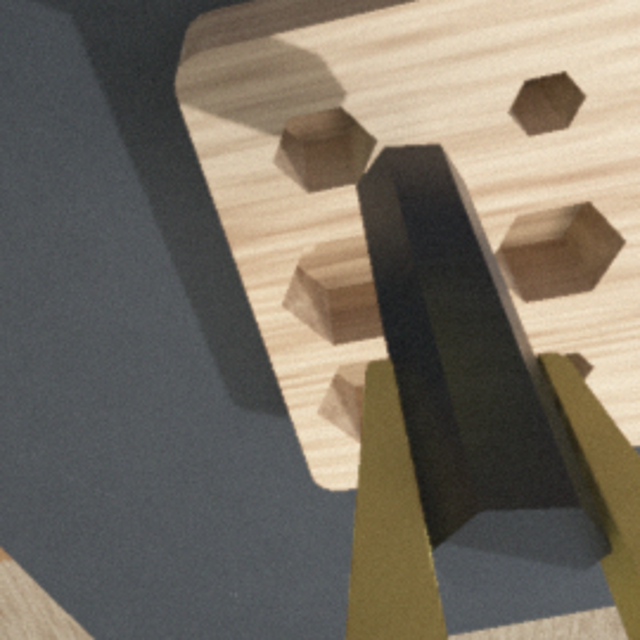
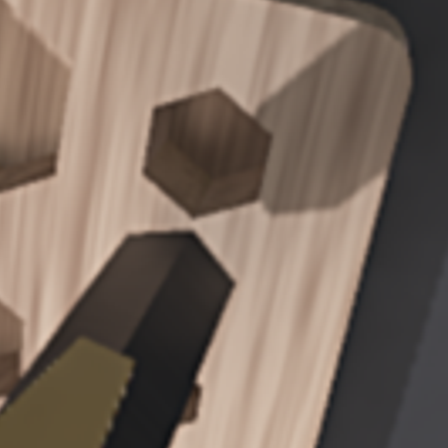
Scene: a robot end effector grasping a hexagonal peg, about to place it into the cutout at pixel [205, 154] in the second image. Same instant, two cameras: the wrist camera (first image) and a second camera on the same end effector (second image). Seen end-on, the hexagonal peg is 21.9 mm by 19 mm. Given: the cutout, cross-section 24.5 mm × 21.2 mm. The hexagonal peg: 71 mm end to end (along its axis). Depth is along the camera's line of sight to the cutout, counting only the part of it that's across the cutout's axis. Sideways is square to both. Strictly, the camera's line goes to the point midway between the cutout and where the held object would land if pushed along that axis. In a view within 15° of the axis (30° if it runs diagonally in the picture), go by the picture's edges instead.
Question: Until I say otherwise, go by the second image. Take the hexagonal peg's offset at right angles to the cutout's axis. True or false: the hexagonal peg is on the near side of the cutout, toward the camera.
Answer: False

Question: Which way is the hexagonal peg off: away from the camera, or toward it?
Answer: away

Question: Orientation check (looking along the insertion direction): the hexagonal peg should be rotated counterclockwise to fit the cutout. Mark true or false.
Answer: True

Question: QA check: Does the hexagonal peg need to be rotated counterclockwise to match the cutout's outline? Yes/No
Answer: Yes
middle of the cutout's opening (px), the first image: (324, 151)
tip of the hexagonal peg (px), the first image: (409, 183)
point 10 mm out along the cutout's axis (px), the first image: (328, 177)
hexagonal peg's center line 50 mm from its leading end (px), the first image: (473, 398)
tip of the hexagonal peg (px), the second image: (170, 286)
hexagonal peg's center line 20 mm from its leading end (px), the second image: (136, 347)
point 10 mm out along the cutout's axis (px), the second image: (194, 173)
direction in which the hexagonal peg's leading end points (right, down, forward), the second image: [-0.01, -0.34, 0.94]
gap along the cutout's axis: 18.6 mm
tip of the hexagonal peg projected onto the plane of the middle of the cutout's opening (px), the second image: (191, 240)
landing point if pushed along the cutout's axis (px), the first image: (394, 135)
